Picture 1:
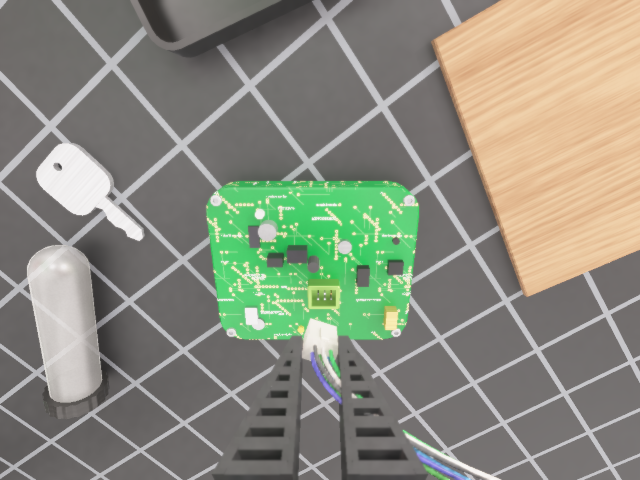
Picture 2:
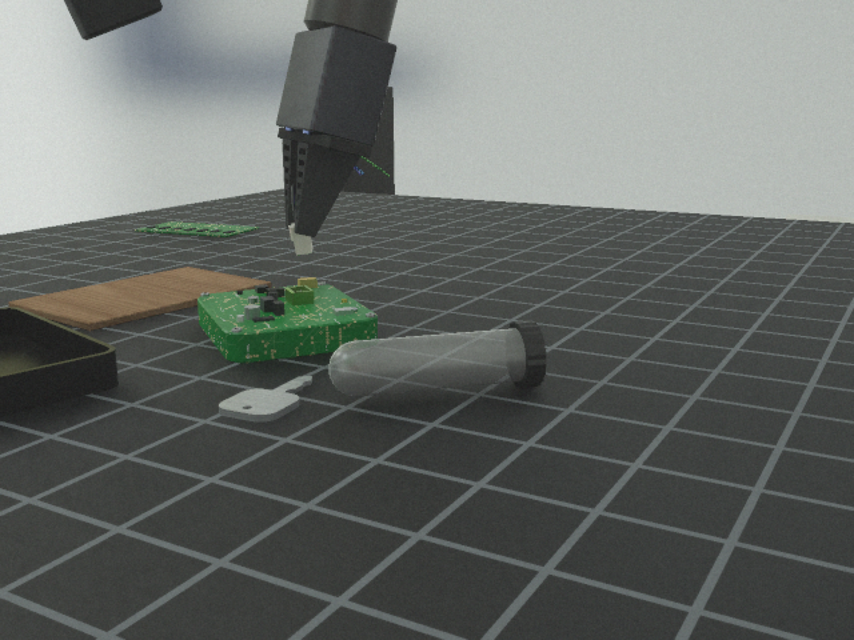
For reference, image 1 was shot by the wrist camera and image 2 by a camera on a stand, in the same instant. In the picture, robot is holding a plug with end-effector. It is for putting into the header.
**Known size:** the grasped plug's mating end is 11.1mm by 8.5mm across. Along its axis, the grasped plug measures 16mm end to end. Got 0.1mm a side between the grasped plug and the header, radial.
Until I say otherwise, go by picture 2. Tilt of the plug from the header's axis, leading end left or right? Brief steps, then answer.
Leading end at x=304, y=252
10 mm back along its center line: x=301, y=234
If it were straight, that would be at x=304, y=233
The difference has a component of 2.8 px left
At about 1.88 px/mm, that's 2.8 / 1.88 = 1.5 mm
Its rear end leans asin(1.5 / 10) = 9° that way, so its leading end points right
Answer: Right
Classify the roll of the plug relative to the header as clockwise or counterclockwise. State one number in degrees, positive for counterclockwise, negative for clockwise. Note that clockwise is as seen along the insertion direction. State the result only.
-19
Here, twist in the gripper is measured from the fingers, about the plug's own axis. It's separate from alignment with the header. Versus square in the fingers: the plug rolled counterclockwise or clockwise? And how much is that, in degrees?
Clockwise, 19°
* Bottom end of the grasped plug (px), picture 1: x=320, y=331
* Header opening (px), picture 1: x=323, y=298
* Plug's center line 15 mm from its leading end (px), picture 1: x=320, y=351
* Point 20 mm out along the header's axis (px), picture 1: x=324, y=323
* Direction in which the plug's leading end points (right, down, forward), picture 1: [0.00, -0.21, 0.98]
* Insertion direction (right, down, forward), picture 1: [0.00, -0.36, 0.93]
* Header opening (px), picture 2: x=299, y=288
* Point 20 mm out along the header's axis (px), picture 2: x=297, y=252
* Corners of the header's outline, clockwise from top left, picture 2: x=288, y=287, x=304, y=286, x=310, y=290, x=294, y=291
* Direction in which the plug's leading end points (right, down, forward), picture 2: [0.15, 0.94, 0.30]
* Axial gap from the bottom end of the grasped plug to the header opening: 20.4 mm
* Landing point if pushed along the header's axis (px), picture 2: x=306, y=289
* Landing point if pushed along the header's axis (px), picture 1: x=320, y=304
